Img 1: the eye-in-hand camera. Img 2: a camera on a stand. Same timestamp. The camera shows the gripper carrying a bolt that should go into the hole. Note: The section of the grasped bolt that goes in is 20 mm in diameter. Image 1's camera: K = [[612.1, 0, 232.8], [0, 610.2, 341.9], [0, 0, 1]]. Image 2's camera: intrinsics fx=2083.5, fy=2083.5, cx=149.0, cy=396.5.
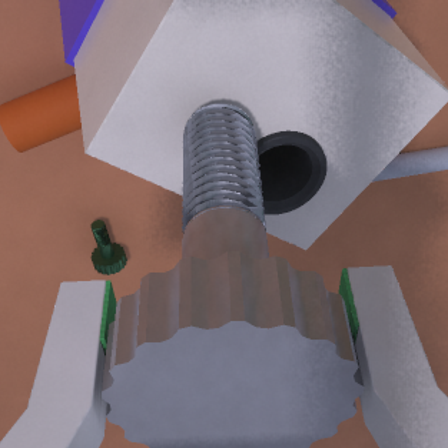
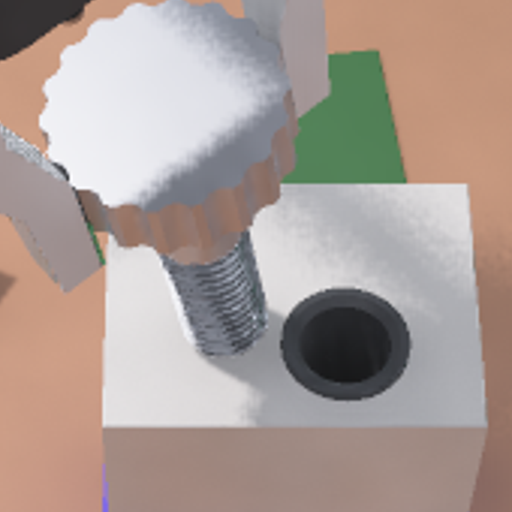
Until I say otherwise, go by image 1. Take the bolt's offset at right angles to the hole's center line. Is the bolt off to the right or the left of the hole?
It's off to the left.
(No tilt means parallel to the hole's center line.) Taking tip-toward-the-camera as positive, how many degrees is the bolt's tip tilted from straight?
-3.8 degrees
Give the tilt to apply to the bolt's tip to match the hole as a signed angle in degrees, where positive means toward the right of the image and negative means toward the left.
-9.1°
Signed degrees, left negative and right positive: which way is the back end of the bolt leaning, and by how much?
-9.1°
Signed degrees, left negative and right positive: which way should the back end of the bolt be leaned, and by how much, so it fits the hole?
+9.1°
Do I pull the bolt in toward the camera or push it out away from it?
Push it out away from the camera, 25 mm.
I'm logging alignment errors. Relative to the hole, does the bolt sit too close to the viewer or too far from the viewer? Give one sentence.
It sits too close to the viewer.
